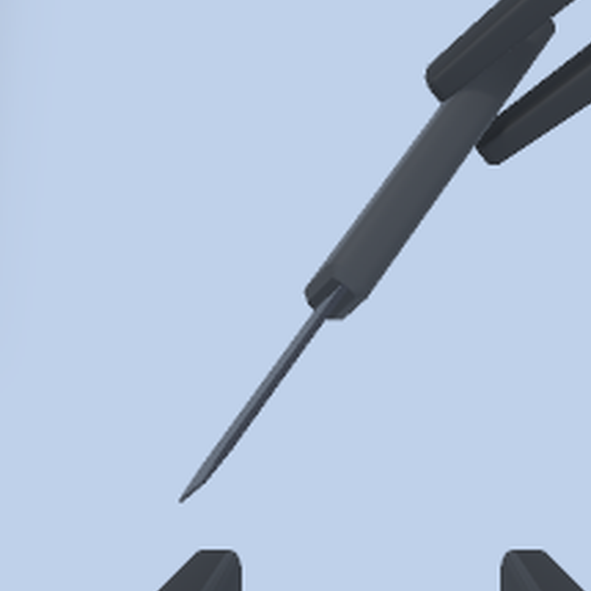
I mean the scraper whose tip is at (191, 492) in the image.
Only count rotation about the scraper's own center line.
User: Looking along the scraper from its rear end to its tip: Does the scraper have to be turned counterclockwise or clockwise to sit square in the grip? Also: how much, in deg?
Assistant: Counterclockwise, 17 degrees
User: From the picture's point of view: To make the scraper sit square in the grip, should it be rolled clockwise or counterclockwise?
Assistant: Clockwise
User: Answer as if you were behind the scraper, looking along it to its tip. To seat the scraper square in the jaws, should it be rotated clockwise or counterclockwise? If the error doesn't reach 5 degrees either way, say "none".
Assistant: Counterclockwise
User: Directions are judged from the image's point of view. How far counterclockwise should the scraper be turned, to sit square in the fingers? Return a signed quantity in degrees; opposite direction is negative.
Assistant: -17
